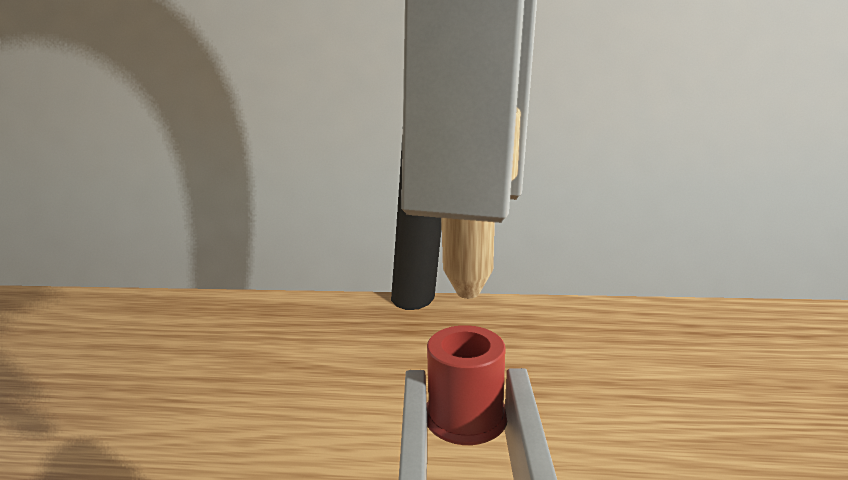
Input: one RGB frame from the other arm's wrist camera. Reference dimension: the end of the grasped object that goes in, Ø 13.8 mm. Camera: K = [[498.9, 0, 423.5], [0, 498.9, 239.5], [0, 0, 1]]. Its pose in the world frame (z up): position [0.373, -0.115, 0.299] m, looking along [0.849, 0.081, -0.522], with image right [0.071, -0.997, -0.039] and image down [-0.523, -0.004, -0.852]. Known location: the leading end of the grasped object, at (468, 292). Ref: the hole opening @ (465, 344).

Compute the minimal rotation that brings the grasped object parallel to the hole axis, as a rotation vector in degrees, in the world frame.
[0, 8, 0]
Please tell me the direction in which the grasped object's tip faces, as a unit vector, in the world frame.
[-0.07, -0.01, -1.00]
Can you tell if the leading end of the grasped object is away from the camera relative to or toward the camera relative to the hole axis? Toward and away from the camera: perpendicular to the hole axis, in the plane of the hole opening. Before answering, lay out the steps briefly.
Tip at (468, 292), hole at (465, 344)
Gap along the axis ≈ 15.9 mm
Pushed straight in, it lands at (468, 341)
Its miss has a component of 2.7 px away from the camera
Scale that way ≈ 1.83 px/mm
Offset = 2.7 / 1.83 = 1.5 mm
Answer: Away
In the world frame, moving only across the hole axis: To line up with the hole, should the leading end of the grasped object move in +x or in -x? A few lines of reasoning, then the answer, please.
Move right ≈ -0.6 mm, along [0.00, -1.00, 0.00]
Move away from the camera ≈ -1.5 mm, along [0.98, 0.00, -0.20]
x: -0.6 × 0.0 + -1.5 × 0.98 = -1.5 mm
Answer: -x
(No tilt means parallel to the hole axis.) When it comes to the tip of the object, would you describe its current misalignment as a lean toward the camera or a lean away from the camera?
Away
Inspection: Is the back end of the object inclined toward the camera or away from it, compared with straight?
The back end is inclined 8° toward the camera.
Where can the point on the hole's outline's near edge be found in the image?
(465, 358)
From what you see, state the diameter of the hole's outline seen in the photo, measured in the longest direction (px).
49
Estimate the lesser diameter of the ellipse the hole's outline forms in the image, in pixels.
26
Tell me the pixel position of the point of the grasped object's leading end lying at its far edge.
(468, 286)
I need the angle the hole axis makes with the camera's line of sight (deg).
58
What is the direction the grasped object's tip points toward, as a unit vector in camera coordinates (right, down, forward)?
[0.04, 0.89, 0.46]
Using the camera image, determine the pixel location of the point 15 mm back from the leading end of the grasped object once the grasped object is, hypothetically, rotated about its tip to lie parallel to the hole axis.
(468, 242)
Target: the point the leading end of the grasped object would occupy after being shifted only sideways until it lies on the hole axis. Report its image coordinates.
(465, 294)
